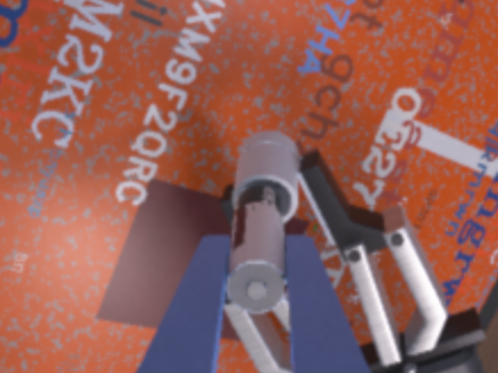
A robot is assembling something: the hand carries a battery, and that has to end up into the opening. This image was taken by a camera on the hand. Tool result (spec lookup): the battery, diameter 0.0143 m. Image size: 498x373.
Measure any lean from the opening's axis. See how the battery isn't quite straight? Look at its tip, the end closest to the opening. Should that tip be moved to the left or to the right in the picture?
Right

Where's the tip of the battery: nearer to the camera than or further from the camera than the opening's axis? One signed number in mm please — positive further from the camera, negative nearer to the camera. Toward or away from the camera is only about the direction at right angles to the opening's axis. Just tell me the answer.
0.3

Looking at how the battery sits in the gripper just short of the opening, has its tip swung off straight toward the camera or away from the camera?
Its tip has swung 16° away from the camera.

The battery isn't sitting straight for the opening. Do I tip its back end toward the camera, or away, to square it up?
Away
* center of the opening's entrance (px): (265, 201)
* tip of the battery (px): (258, 207)
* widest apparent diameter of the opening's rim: 52 px
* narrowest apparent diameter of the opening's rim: 41 px
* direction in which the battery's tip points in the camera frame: [0.00, -0.25, 0.97]
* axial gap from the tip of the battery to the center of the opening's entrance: 2.8 mm
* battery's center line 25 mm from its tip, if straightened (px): (252, 262)
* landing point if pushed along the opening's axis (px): (259, 201)
